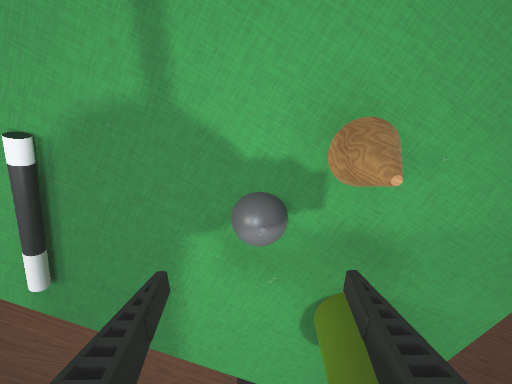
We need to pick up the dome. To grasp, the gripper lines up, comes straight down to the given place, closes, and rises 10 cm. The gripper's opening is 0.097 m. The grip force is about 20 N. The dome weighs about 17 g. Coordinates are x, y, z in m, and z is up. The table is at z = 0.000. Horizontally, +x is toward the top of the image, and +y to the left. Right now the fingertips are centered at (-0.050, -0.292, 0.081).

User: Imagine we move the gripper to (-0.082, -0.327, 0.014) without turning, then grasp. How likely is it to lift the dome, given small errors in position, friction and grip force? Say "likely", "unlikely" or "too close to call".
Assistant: unlikely

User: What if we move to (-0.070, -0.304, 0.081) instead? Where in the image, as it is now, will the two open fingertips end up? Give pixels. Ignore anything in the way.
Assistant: (193, 307) and (359, 306)

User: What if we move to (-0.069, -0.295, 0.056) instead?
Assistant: (188, 276) and (334, 275)

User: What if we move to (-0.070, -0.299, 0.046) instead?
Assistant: (196, 267) and (335, 266)

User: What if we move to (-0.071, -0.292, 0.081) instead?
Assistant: (173, 308) and (339, 307)
